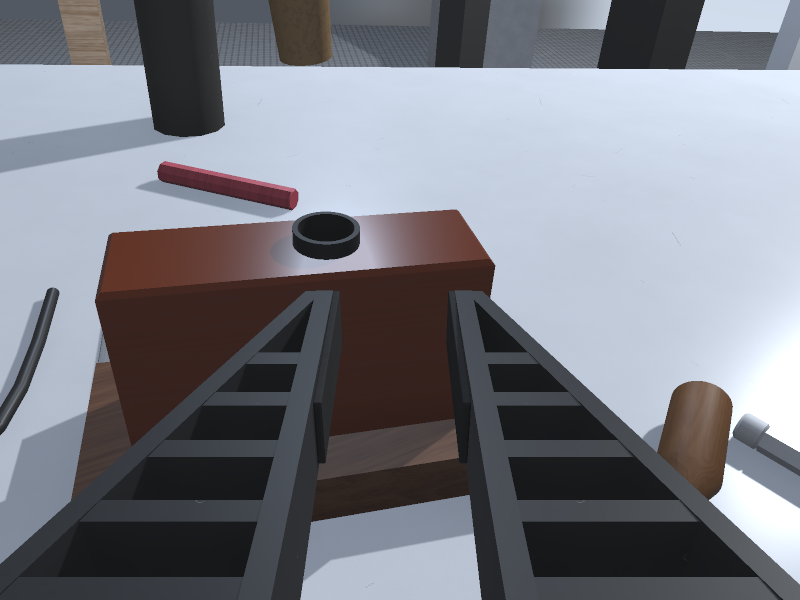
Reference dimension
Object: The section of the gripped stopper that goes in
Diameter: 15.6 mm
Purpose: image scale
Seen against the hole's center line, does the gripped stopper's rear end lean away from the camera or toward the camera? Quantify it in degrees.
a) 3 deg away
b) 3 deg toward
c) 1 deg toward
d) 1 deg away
b

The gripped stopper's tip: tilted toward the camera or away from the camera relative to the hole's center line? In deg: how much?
Away, 3 deg

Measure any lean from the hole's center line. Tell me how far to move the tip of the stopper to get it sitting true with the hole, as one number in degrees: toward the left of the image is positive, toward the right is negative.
5°

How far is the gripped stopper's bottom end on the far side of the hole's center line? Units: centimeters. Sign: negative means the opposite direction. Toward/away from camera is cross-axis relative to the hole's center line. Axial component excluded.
+1.46

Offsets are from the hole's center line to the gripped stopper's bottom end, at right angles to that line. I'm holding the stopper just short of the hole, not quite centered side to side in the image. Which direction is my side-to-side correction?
Rightward.
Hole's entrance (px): (326,227)
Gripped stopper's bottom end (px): (305,57)
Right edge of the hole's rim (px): (354,227)
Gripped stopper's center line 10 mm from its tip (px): (301,16)
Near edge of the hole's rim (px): (326,241)
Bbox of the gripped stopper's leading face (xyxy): [279, 48, 331, 65]
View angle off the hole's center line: 61 deg
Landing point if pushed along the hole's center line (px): (309,203)
